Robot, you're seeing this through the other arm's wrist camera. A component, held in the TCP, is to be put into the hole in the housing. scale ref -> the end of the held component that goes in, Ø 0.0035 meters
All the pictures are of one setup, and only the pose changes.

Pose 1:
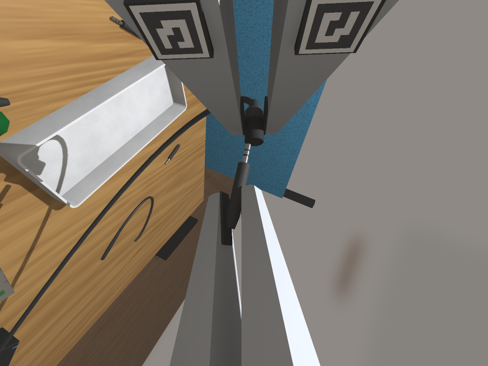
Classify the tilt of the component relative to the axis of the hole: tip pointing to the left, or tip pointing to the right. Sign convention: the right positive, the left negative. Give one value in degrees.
11
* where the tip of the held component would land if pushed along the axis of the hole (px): (248, 141)

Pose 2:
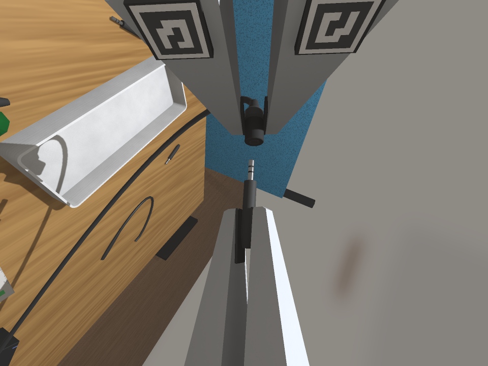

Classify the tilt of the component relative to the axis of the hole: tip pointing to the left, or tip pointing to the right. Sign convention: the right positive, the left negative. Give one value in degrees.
3
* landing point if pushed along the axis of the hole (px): (251, 143)

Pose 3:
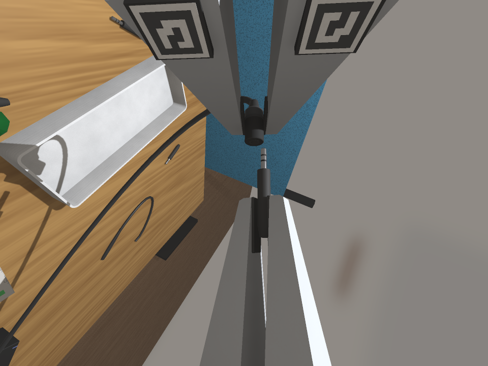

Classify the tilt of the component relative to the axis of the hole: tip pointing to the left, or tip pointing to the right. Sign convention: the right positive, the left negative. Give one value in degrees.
1
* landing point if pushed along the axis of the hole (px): (263, 140)

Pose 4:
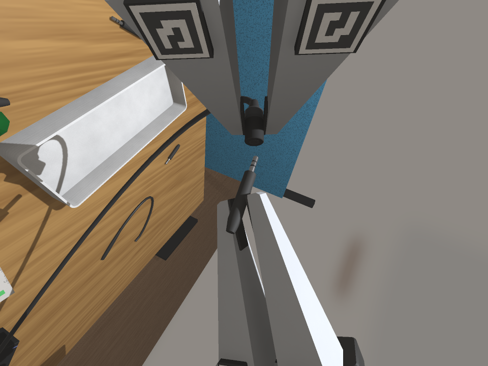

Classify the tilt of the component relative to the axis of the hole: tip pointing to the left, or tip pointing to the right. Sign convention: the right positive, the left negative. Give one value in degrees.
16
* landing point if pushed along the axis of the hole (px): (256, 147)

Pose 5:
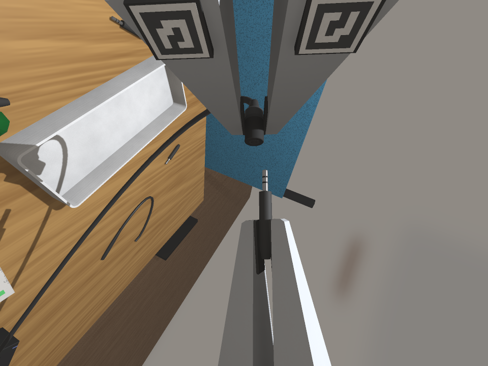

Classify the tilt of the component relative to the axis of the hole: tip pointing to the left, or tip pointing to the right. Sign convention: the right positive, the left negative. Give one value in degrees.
0
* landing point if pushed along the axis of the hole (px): (264, 144)

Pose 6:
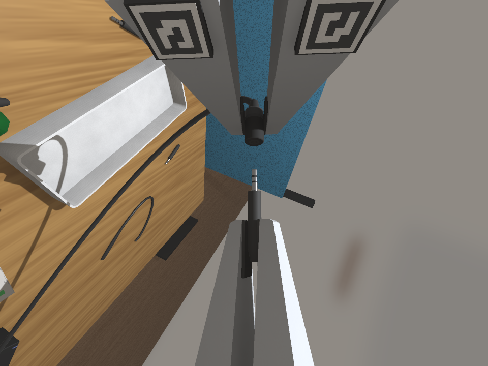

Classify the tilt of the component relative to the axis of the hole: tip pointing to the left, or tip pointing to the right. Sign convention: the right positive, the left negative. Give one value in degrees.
0
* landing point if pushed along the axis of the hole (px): (254, 142)

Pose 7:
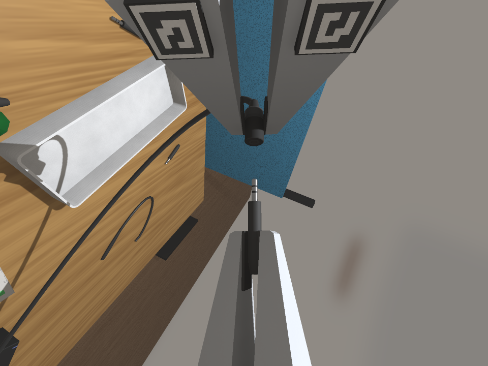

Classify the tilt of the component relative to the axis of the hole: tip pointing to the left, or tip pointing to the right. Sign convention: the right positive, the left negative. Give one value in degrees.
0
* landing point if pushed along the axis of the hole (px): (254, 142)

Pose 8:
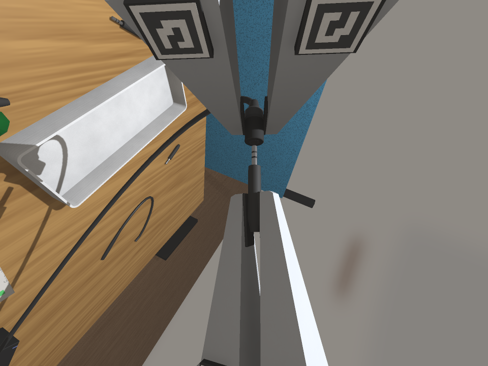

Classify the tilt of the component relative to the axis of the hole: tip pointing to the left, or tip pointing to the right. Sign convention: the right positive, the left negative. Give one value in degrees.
0
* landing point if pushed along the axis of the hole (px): (254, 142)
